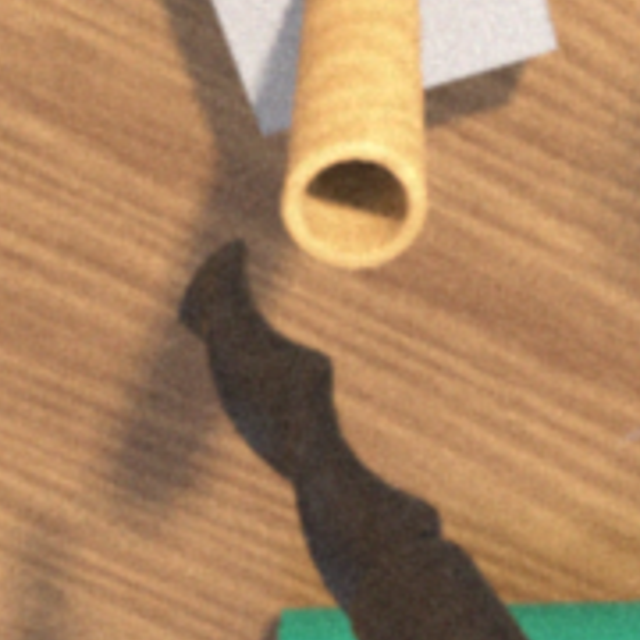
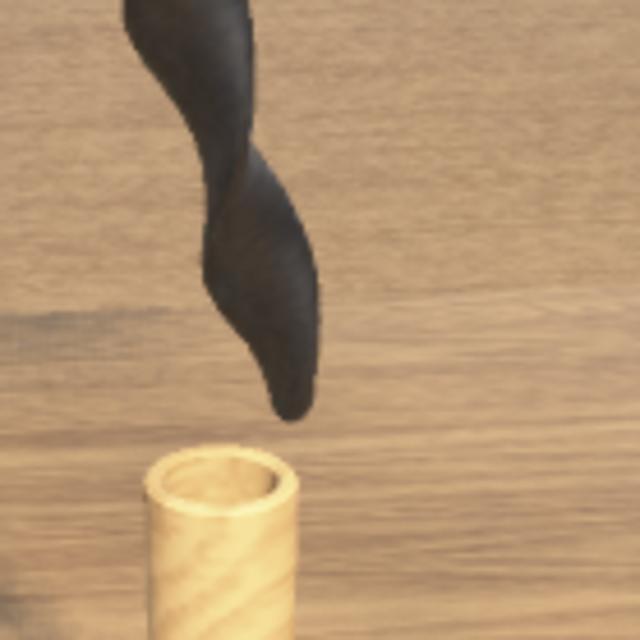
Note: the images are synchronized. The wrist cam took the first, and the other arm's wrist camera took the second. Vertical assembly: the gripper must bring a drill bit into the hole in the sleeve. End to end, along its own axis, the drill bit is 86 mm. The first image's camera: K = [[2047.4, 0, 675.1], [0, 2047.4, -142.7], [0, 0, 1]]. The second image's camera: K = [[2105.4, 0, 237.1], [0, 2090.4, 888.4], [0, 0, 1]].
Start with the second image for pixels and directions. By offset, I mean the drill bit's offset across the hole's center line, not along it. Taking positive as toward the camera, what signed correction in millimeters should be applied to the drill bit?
+11.8 mm
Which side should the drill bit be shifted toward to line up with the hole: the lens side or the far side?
the lens side
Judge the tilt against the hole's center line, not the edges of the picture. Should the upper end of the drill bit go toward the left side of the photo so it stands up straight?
No
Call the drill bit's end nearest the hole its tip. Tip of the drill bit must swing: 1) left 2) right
1
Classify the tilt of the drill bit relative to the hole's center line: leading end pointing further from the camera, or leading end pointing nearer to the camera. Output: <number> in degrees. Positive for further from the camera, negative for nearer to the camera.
15.1
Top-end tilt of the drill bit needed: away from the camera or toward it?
The top end needs tilting 15.1° away from the camera.
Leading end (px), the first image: [213, 283]
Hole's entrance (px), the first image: [354, 208]
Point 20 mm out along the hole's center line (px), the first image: [349, 332]
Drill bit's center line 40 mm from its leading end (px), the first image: [373, 534]
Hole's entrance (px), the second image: [220, 476]
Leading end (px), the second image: [291, 388]
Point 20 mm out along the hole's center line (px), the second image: [221, 230]
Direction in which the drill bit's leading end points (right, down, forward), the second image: [0.24, 0.60, 0.77]
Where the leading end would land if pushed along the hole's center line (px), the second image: [291, 415]
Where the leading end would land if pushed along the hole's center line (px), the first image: [215, 268]
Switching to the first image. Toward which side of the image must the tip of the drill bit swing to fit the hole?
Right
